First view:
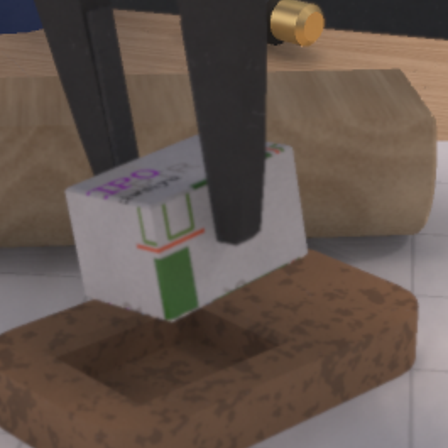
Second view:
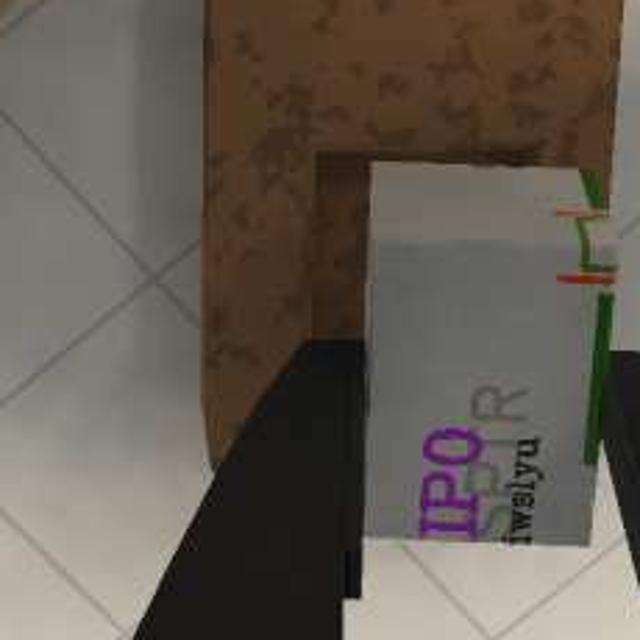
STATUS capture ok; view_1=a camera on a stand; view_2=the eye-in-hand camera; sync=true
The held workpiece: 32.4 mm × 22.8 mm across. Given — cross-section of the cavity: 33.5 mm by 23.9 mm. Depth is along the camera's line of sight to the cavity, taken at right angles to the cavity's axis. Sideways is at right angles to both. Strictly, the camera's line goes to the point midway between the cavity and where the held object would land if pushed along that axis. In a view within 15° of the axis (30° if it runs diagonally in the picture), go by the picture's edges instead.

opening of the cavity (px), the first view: (169,344)
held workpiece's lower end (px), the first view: (197,277)
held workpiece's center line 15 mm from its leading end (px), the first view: (183,196)
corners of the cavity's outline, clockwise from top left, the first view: (53,350), (193,297), (282,338), (141,398)
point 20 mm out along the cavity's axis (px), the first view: (168,241)
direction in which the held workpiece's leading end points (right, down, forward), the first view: [0.16, 0.92, 0.36]
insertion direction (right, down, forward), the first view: [-0.01, 0.91, 0.41]
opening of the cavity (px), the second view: (417,296)
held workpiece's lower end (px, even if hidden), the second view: (472,306)
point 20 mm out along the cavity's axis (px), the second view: (452,364)
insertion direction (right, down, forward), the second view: [-0.13, -0.26, 0.96]
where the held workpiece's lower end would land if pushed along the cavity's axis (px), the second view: (448,264)
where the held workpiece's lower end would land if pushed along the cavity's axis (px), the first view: (197,344)

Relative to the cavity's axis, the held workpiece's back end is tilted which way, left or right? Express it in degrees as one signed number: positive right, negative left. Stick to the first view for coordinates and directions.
-9.3

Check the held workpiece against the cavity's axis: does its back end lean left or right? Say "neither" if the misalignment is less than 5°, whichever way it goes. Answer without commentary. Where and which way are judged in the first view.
left

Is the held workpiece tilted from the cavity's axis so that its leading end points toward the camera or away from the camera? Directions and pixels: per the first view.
toward

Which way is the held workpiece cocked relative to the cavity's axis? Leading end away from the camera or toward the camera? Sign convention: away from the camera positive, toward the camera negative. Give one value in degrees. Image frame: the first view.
-3.1

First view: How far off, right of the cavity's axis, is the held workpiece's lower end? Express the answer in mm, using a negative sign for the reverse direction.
+5.1

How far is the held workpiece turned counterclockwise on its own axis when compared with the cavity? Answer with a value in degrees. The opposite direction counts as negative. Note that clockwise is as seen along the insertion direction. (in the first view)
0.0

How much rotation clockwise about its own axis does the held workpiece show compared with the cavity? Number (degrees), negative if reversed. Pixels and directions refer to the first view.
0.0

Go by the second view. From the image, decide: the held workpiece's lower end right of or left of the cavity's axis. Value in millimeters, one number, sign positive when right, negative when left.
+4.8

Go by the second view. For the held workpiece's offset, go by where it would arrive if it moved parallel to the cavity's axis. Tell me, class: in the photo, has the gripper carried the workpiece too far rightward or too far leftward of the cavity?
It has carried it too far rightward.

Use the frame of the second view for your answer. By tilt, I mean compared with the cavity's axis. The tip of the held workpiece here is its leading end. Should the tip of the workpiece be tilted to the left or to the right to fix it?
The tip should be tilted to the left.
